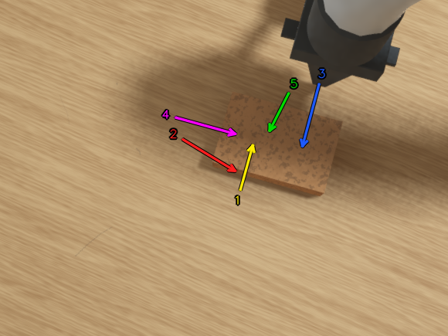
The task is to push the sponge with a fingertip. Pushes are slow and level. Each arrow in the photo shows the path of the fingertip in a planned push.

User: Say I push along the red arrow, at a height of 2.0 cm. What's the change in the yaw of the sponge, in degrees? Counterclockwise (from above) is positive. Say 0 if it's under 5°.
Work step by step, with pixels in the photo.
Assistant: The push goes from [182, 139] to [235, 170].
In the photo, it goes mostly right.
The center of mass is at [276, 144].
The push's line passes below the center of mass.
Pushing right, below the center of mass, turns it counterclockwise.
Answer: 18
